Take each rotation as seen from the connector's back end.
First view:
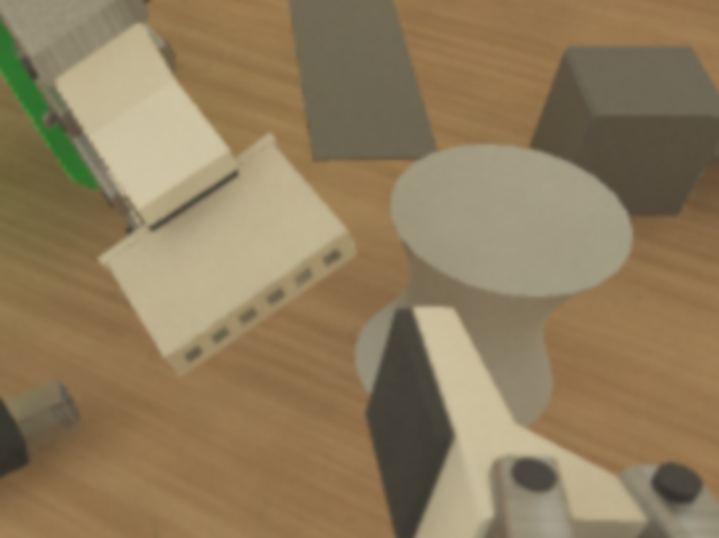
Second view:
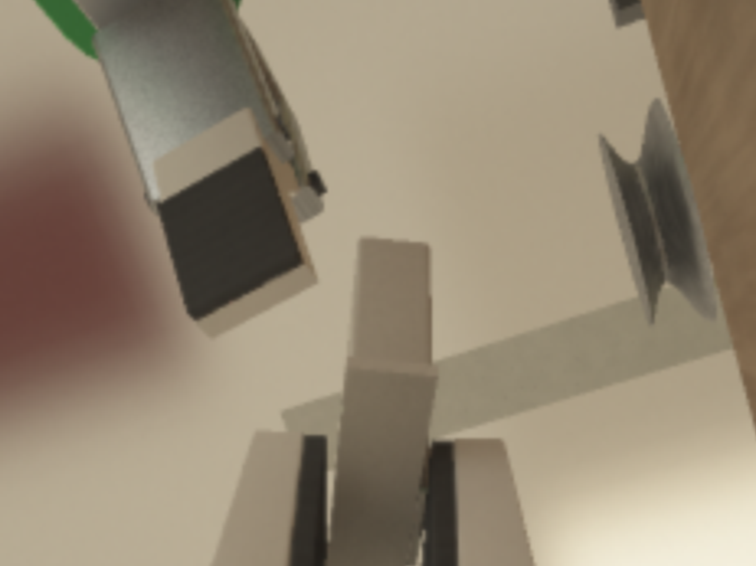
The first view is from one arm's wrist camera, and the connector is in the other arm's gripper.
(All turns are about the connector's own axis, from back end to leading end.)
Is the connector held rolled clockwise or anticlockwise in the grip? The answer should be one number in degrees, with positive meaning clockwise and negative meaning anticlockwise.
4
